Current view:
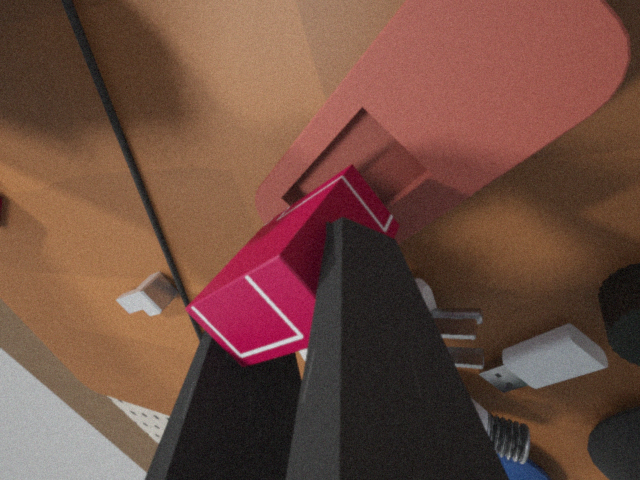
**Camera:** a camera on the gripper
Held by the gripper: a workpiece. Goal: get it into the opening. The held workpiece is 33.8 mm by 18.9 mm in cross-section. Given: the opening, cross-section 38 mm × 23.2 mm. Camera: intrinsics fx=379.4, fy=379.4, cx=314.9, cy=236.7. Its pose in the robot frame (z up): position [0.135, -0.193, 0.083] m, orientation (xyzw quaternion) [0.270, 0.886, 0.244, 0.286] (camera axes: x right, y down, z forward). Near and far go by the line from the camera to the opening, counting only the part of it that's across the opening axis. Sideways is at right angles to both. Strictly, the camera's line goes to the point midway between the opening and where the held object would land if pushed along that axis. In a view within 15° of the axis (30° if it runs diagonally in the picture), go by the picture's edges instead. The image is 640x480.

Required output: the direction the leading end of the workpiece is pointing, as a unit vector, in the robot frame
[0.01, 0.05, -1.00]
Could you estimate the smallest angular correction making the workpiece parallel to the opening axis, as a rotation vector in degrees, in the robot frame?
[-3, 1, 0]
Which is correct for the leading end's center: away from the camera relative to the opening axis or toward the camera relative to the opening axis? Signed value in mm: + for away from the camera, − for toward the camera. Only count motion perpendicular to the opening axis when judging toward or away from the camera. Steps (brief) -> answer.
Leading end at (327, 223), opening at (348, 187)
Gap along the axis ≈ 8.5 mm
Pushed straight in, it lands at (338, 206)
Its miss has a component of 21.1 px away from the camera
Scale that way ≈ 2.94 px/mm
Offset = 21.1 / 2.94 = 7.2 mm
So: 7.2
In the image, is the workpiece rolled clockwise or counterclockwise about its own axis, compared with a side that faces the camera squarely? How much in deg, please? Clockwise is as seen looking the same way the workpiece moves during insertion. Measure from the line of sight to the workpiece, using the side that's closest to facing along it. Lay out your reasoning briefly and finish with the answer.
Across its leading end, its midline runs from (304, 195) to (349, 249)
Square to the camera, that would run from (298, 202) to (356, 244)
So it's rolled about 19° clockwise
So: 19 deg clockwise
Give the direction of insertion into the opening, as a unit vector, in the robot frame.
[0.00, 0.00, -1.00]
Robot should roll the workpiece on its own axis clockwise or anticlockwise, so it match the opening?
anticlockwise
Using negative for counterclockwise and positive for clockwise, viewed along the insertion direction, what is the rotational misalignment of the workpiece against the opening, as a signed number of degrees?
+9°
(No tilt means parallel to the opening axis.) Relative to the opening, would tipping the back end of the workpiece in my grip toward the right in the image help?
Yes
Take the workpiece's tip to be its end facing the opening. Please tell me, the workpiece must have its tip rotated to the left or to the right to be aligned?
To the left.
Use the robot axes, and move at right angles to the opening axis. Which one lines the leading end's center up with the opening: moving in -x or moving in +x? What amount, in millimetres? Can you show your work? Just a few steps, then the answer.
Move right ≈ -0.3 mm, along [-0.41, 0.91, 0.00]
Move away from the camera ≈ -7.2 mm, along [0.91, 0.41, 0.00]
x: -0.3 × -0.41 + -7.2 × 0.91 = -6.4 mm
So: 6.4 mm -x
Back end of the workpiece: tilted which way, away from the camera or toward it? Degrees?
Toward the camera, 2°
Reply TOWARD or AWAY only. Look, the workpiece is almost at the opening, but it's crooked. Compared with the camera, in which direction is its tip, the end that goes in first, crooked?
AWAY
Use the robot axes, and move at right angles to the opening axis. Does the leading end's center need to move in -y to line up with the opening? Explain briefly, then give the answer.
Move right ≈ -0.3 mm, along [-0.41, 0.91, 0.00]
Move away from the camera ≈ -7.2 mm, along [0.91, 0.41, 0.00]
y: -0.3 × 0.91 + -7.2 × 0.41 = -3.2 mm
So: yes
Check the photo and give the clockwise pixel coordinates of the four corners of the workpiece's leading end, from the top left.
(266, 222), (352, 163), (400, 224), (308, 269)
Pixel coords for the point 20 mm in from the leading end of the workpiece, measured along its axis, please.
(294, 269)
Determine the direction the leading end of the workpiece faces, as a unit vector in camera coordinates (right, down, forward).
[0.40, -0.55, 0.74]
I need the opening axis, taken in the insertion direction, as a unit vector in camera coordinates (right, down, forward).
[0.37, -0.59, 0.72]
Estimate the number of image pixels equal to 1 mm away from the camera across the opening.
3.1
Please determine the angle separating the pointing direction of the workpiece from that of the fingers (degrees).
37
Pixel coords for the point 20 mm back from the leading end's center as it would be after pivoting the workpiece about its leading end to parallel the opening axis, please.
(296, 272)
